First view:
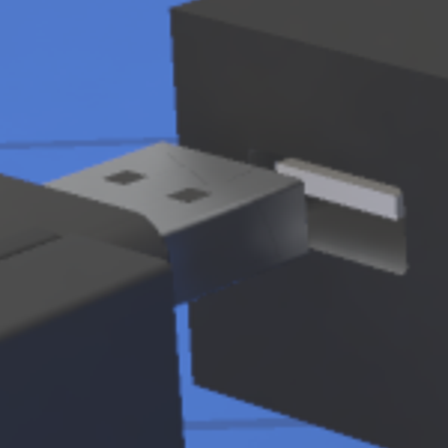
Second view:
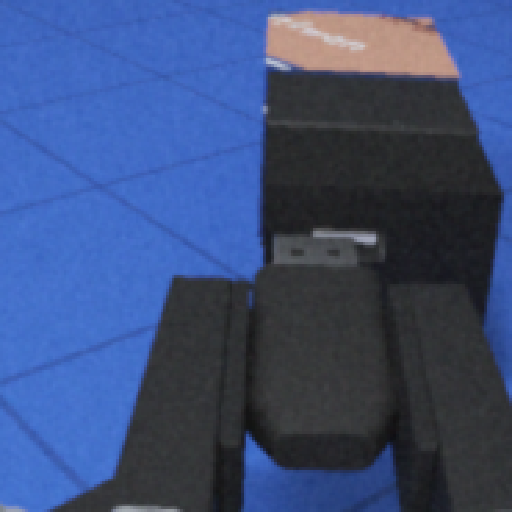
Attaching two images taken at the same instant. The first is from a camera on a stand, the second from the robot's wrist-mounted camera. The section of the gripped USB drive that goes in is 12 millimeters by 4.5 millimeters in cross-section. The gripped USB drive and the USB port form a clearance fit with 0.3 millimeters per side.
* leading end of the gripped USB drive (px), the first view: (236, 196)
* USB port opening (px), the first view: (326, 210)
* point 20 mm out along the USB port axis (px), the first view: (50, 316)
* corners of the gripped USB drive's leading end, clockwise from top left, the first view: (162, 139), (307, 178), (312, 255), (167, 215)
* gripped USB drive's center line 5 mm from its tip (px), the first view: (169, 221)
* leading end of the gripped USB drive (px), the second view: (313, 248)
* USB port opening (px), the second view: (344, 245)
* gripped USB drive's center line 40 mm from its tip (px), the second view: (322, 408)
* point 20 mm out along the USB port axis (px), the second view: (351, 314)
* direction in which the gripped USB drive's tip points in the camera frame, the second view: [-0.03, -0.42, 0.91]
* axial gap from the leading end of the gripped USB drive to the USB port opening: 2.4 mm
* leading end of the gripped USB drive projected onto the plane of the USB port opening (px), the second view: (313, 241)
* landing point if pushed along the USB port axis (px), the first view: (268, 184)
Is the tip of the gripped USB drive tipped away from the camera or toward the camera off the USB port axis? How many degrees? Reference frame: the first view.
0°
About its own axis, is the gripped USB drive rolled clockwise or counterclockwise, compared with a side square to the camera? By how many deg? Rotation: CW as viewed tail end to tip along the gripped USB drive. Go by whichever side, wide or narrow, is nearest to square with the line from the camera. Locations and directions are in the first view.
clockwise, 24°
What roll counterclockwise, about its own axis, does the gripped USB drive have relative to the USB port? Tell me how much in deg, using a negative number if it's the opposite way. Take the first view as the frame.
+1
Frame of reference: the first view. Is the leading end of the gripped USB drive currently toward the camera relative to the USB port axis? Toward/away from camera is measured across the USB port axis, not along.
no
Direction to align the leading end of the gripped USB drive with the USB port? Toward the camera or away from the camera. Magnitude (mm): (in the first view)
toward, 4.0 mm
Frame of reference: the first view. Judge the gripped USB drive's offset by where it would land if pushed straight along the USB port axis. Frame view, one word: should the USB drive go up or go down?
down
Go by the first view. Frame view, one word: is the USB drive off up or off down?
up
